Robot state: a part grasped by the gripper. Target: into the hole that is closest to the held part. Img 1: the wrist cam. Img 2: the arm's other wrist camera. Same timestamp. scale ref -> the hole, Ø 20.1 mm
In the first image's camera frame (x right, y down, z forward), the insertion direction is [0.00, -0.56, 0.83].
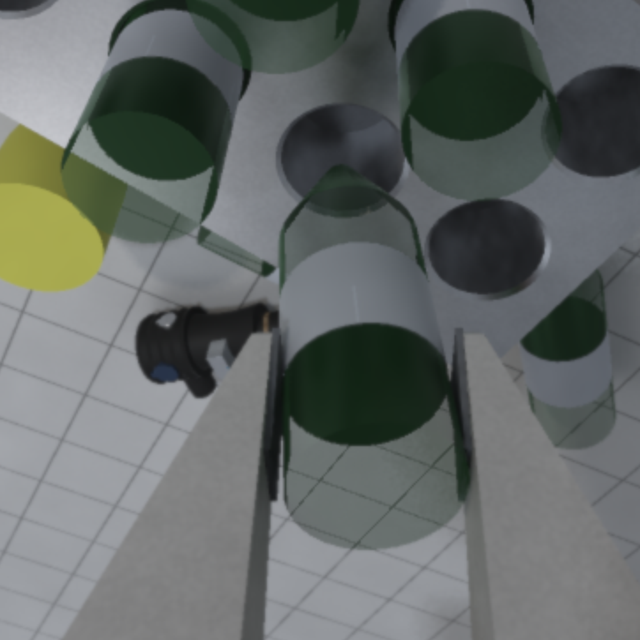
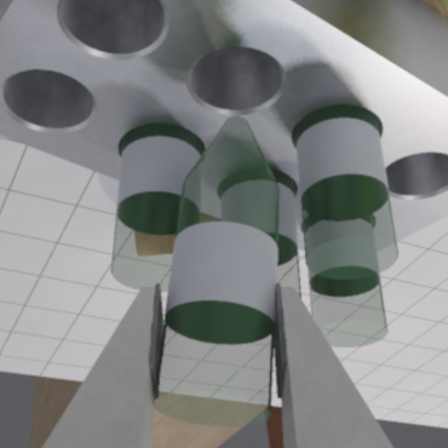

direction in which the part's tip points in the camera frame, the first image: [-0.08, -0.56, 0.83]

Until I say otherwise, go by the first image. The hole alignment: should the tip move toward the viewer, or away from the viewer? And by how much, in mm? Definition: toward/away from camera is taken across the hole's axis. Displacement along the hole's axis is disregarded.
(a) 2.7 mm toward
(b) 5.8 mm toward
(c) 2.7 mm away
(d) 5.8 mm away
c

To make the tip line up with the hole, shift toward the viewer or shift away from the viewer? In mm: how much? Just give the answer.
2.7 mm away
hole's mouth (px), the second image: (236, 83)

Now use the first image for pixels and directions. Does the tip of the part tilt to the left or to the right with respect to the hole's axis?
left
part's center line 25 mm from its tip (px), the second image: (228, 223)
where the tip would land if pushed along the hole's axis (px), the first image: (342, 147)
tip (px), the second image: (237, 123)
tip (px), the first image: (340, 177)
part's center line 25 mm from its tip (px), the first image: (352, 277)
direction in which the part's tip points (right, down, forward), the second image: [0.08, -0.84, 0.54]
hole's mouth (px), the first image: (342, 162)
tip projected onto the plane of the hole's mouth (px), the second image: (236, 91)
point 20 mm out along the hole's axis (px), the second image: (237, 156)

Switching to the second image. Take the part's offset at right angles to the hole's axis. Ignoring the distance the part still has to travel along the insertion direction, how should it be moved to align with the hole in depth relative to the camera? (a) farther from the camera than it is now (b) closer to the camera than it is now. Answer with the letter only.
b

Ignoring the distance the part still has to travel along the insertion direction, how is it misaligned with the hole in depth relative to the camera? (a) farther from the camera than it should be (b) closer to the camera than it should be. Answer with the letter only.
a
